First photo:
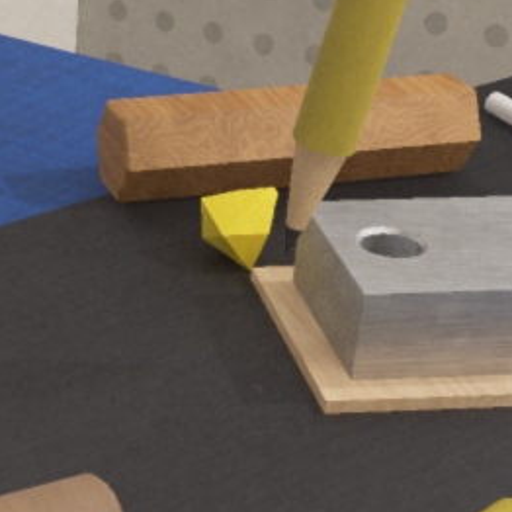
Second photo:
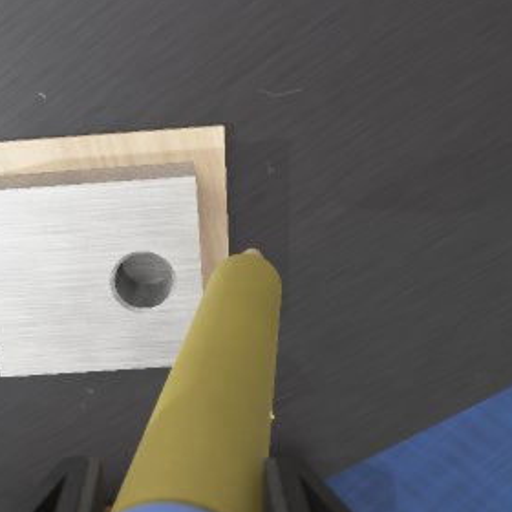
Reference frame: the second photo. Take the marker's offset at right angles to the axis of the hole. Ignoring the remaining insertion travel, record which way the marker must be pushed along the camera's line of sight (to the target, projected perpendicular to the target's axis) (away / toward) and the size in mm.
Away, 9 mm
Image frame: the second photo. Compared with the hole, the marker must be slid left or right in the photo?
Left
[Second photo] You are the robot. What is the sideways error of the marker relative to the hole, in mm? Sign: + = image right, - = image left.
+36 mm
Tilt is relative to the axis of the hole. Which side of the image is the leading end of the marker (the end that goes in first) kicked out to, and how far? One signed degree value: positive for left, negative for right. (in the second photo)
-10°
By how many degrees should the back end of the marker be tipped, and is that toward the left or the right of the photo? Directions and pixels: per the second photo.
10°, toward the right.
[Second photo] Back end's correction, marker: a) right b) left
a
